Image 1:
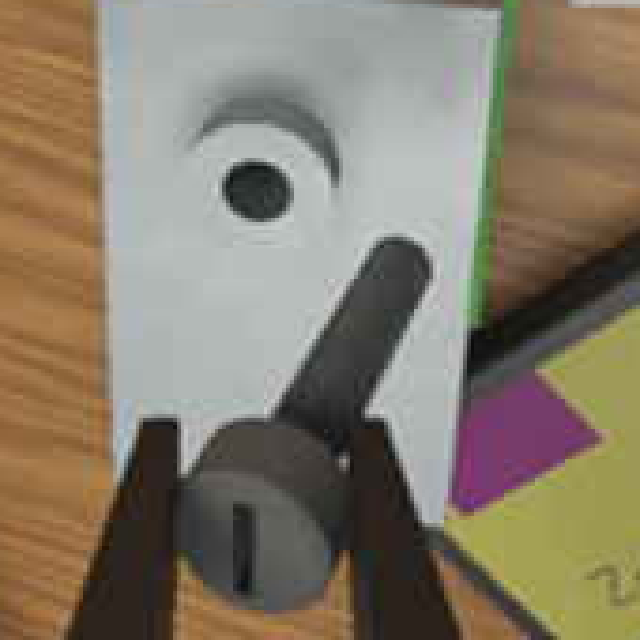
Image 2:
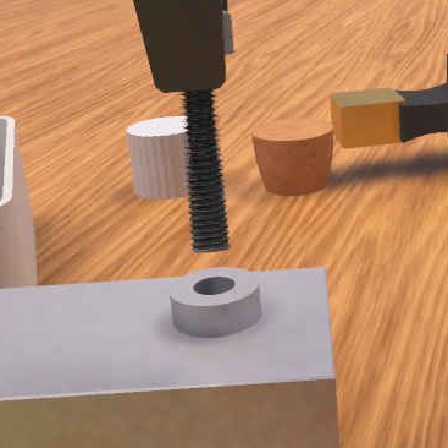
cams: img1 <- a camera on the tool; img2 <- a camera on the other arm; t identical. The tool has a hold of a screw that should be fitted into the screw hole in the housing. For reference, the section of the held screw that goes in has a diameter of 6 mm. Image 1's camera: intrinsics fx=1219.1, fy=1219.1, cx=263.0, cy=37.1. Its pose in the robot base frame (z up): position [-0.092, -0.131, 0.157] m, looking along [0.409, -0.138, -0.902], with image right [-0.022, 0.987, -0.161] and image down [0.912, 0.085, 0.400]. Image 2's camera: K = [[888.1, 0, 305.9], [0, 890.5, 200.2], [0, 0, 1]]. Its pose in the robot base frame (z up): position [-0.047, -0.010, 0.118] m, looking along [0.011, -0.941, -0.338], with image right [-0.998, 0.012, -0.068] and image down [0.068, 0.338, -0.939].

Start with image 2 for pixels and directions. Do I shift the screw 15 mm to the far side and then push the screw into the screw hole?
Not yet. Swing the screw's tail end 13° to the near side, pivoting on its tip. Then make that move, and slide it straight in.
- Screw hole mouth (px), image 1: (257, 191)
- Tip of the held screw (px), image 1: (401, 263)
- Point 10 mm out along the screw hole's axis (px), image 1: (239, 247)
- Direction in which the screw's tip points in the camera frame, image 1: [0.39, -0.37, 0.85]
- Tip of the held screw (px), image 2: (211, 249)
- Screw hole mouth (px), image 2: (214, 285)
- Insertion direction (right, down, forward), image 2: [0.07, 0.94, 0.34]
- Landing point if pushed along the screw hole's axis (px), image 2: (219, 326)
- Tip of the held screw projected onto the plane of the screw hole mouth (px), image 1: (409, 188)
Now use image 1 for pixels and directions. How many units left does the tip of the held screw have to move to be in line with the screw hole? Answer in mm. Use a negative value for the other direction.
+14
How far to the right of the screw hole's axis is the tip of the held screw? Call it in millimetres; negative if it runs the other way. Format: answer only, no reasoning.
+14
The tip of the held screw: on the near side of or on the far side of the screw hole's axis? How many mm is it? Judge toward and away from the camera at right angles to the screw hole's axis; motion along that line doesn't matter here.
4 mm to the near side
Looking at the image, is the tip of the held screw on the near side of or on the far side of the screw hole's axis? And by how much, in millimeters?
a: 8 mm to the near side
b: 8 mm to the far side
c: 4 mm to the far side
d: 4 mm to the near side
d
